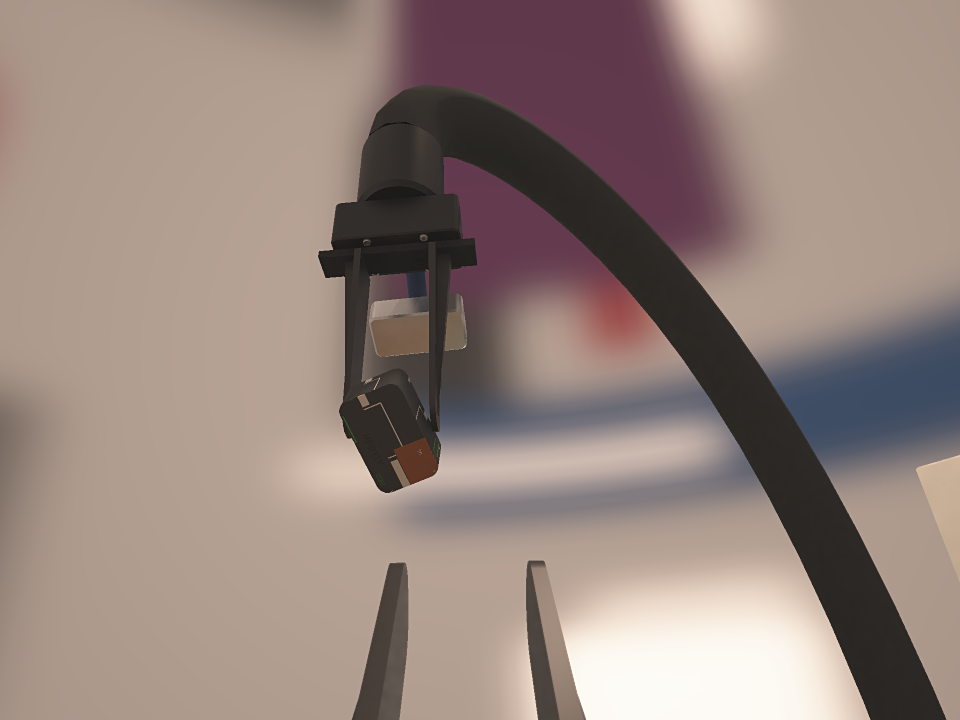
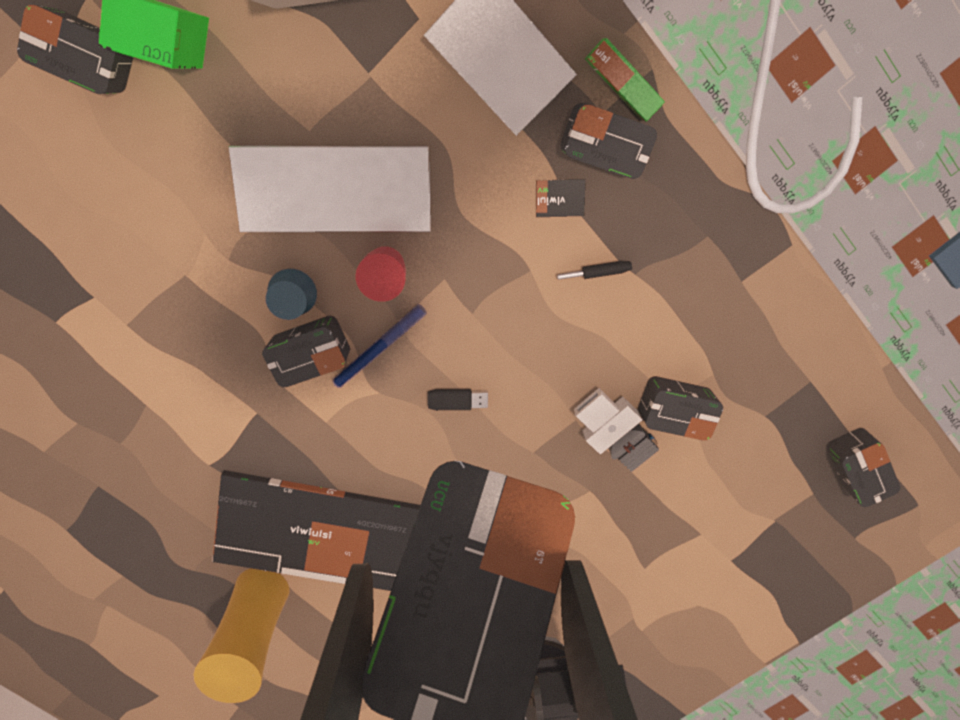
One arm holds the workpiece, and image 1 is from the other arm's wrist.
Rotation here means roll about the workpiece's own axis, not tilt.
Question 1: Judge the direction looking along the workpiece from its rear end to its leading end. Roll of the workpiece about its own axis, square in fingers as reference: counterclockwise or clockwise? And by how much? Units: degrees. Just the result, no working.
clockwise, 19°

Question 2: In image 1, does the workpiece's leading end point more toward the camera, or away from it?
toward
